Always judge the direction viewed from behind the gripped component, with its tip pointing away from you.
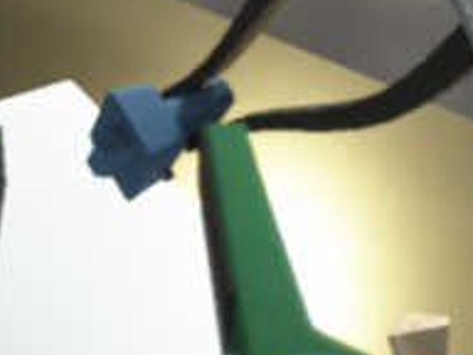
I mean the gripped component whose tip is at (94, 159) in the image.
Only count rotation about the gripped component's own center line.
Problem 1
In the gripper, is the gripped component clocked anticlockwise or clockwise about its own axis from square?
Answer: Clockwise
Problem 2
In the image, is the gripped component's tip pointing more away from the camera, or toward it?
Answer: Toward
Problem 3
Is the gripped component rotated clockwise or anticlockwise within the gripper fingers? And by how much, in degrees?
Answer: Clockwise, 14.3°
